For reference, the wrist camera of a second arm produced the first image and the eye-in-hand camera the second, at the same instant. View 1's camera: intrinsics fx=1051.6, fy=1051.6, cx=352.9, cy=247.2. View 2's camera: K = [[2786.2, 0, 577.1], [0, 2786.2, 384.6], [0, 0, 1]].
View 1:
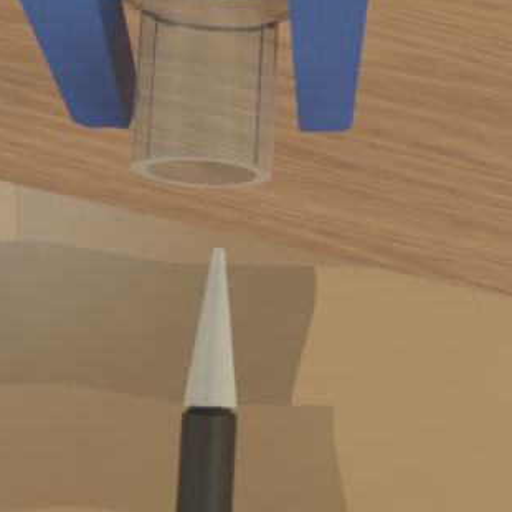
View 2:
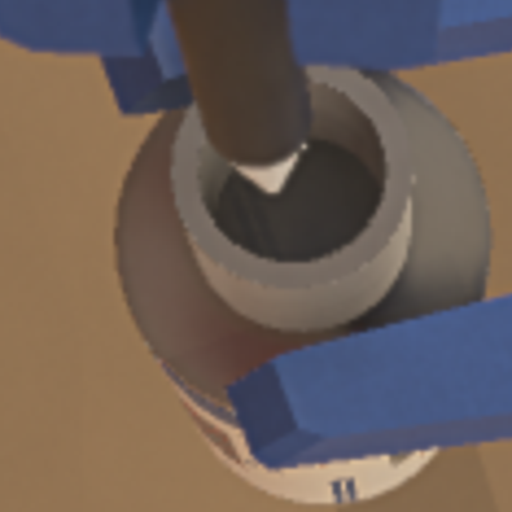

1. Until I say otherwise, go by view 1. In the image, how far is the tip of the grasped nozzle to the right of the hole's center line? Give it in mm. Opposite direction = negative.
2
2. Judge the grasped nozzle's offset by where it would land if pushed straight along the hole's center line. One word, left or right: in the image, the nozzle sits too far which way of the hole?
right
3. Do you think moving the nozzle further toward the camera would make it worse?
No
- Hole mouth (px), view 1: [201, 173]
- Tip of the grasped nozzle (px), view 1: [218, 248]
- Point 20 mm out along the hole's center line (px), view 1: [191, 353]
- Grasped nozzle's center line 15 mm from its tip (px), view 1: [211, 384]
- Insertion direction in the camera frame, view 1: [0.03, -0.99, 0.15]
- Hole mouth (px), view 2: [292, 170]
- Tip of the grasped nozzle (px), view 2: [271, 183]
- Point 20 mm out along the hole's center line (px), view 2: [279, 98]
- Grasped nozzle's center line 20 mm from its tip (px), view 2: [255, 108]
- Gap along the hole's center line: 8 mm
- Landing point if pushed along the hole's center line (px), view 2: [277, 208]
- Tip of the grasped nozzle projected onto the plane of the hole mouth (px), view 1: [222, 177]
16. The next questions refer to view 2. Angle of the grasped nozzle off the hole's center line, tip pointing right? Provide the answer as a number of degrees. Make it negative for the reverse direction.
0
